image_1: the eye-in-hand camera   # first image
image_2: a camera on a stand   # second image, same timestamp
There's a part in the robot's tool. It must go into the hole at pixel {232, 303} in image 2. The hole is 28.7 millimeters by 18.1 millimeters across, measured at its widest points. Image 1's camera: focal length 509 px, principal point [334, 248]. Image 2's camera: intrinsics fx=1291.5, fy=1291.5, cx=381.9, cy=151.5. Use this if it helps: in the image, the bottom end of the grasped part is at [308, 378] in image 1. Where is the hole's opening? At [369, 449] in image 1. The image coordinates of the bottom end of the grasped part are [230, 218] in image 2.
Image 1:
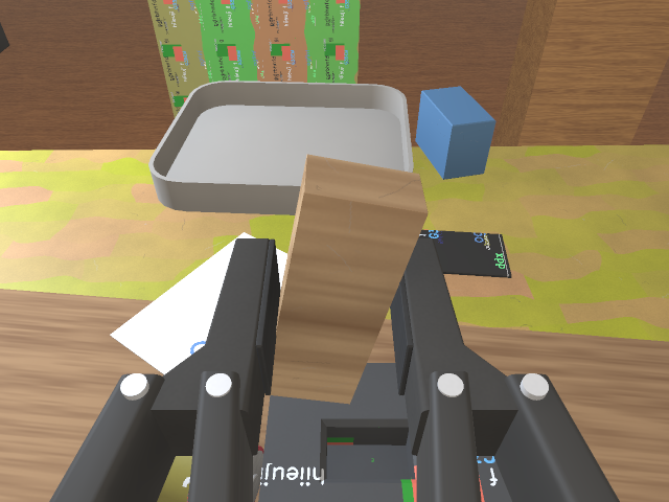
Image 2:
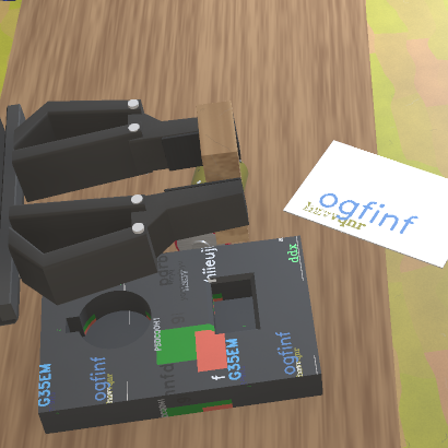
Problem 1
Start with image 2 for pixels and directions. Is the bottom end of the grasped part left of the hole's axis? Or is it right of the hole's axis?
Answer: Right

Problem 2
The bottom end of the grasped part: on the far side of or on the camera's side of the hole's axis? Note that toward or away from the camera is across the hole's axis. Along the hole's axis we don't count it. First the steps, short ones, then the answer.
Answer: Image 2: lower end at [230, 218], hole at [232, 303]
Image 1: lower end at [308, 378], hole at [369, 449]
Let g be the gap along the axis, d the offset away from image 2's camera, and s the offset to the right in image 2
s ≈ 4.5 mm
In image 2 it looks 36.7 mm out along the axis: 0.63 g + 0.78 d = 36.7
In image 1 it looks -19.6 mm across the axis (right is positive): -0.99 d - 0.17 s = -19.6
Solving: g = 34.7 mm, d = 19.0 mm
Answer: Far side

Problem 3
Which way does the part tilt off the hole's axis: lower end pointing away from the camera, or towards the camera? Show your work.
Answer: If it were straight, the part would be seen about 42° from end-on
It's seen about 31° from end-on
Its back end leans 42 - 31 = 11° towards the camera, so its lower end points away from the camera
Answer: Away
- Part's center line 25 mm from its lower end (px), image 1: [324, 323]
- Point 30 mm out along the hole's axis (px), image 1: [374, 399]
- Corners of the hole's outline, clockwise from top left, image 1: [326, 423], [410, 424], [416, 476], [325, 476]
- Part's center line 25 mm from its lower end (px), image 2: [225, 188]
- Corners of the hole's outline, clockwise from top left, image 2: [210, 281], [249, 276], [255, 326], [214, 331]
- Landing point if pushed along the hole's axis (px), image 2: [237, 269]
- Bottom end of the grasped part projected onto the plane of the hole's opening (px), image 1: [311, 438]

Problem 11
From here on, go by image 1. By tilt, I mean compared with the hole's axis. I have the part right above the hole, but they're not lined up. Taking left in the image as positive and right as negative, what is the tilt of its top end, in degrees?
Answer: -12°
